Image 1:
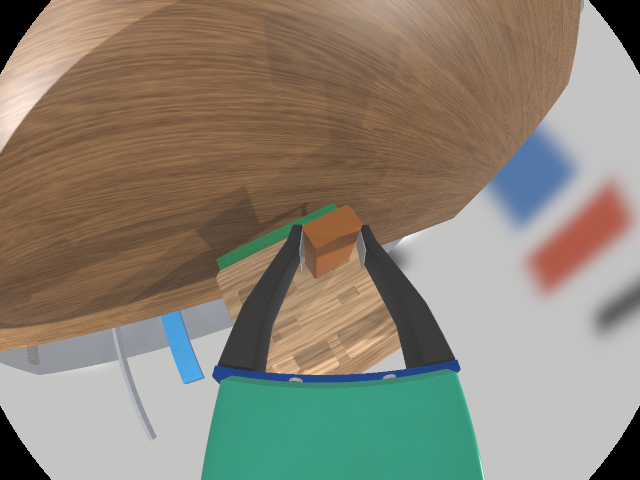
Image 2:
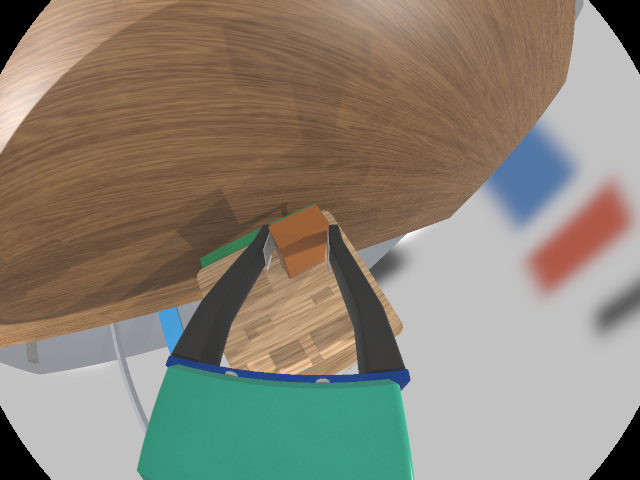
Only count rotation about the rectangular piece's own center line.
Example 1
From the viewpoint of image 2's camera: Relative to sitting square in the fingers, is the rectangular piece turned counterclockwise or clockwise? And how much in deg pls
31° counterclockwise
